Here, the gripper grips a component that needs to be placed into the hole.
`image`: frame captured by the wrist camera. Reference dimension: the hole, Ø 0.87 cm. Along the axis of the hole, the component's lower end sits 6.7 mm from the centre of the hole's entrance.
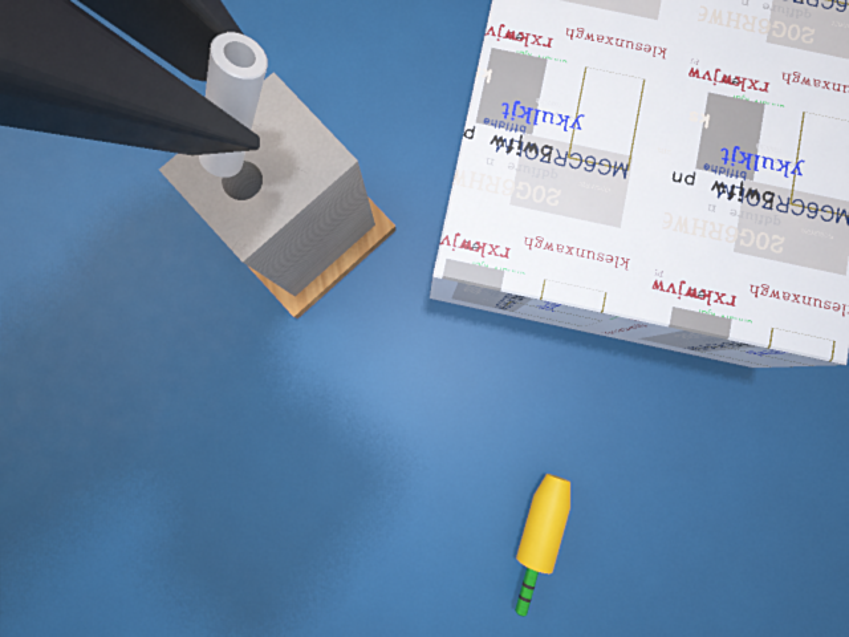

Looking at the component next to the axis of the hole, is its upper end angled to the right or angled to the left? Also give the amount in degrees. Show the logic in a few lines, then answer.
Tip at (221, 158)
20 mm back along its center line: (233, 91)
If it were straight, that would be at (173, 105)
The difference has a component of 52.9 px to the right
At about 6.15 px/mm, that's 52.9 / 6.15 = 8.6 mm
Its upper end leans asin(8.6 / 20) = 25° that way, so its tip points to the left
=> Right, 25 degrees
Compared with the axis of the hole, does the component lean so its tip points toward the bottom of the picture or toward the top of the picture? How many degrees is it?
Down, 11 degrees
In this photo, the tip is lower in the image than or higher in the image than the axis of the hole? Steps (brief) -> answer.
Tip at (221, 158), hole at (242, 180)
Gap along the axis ≈ 6.7 mm
Pushed straight in, it lands at (233, 172)
Its miss has a component of 8.2 px toward the top of the picture
Scale that way ≈ 4.55 px/mm
Offset = 8.2 / 4.55 = 1.8 mm
=> Higher
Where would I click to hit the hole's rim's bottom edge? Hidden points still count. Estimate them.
(241, 200)
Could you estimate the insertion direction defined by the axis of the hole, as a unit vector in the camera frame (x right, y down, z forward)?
[-0.01, 0.10, 0.99]
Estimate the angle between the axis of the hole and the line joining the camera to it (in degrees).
28 degrees
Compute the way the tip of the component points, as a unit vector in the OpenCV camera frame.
[-0.44, 0.28, 0.86]
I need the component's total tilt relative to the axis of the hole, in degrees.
28 degrees
